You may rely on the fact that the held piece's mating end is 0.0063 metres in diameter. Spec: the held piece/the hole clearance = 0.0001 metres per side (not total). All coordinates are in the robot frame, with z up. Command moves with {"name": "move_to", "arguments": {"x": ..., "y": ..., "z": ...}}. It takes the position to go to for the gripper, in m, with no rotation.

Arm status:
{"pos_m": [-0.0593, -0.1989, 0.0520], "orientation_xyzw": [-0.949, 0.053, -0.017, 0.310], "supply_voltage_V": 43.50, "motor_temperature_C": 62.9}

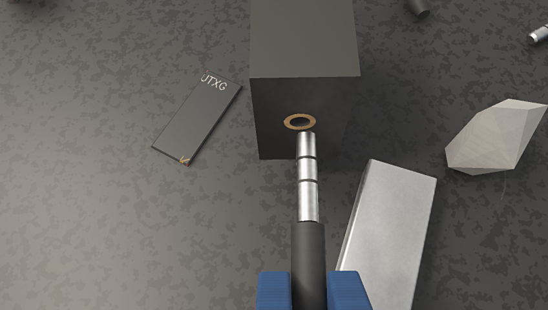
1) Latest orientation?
[-0.949, 0.053, -0.017, 0.310]
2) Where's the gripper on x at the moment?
-0.0593
